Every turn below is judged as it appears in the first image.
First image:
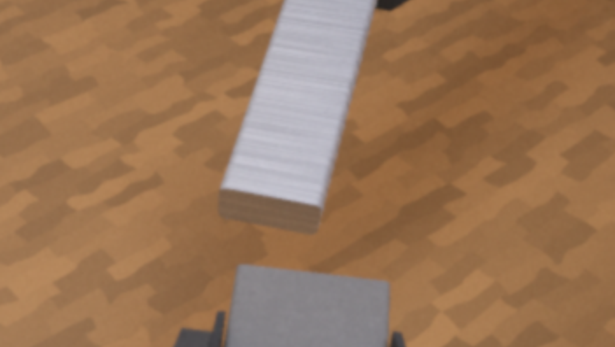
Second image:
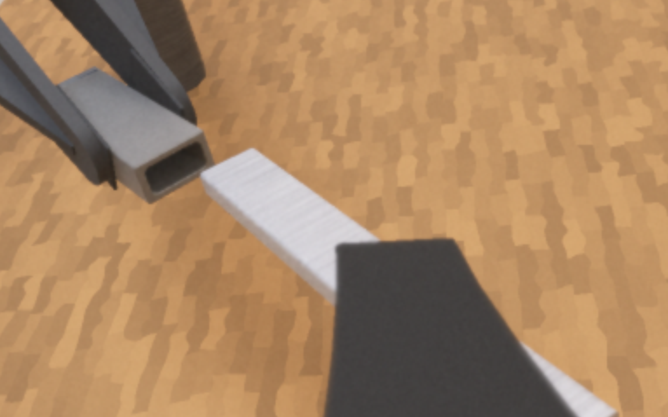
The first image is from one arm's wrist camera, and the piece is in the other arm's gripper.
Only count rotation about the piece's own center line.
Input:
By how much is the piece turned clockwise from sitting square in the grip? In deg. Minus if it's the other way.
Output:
+12
